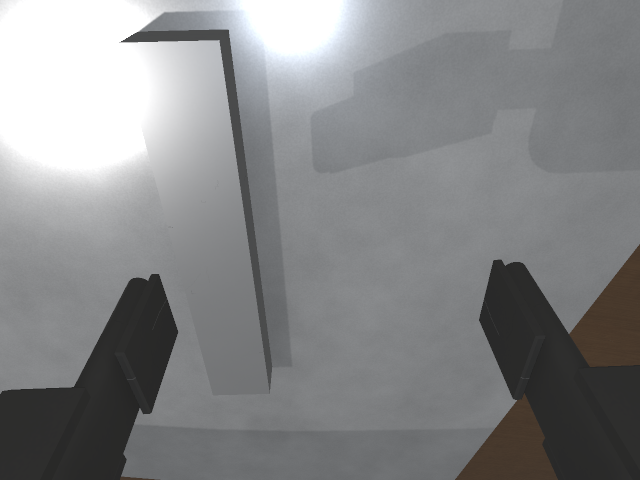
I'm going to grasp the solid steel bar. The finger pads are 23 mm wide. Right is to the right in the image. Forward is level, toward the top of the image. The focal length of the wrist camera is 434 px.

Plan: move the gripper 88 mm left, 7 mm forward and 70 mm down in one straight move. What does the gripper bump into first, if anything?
The solid steel bar

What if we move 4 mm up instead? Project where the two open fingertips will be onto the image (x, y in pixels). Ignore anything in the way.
(165, 314) and (490, 301)

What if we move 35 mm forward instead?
(140, 196) and (517, 179)

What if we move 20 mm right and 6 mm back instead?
(240, 317) and (547, 305)

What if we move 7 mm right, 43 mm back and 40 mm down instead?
(233, 312) and (447, 303)

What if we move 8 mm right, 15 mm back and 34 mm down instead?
(222, 268) and (467, 258)

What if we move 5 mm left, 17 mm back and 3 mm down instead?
(168, 335) and (454, 324)

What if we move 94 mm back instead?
(215, 470) and (434, 462)

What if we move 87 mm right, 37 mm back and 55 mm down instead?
(418, 275) and (623, 266)
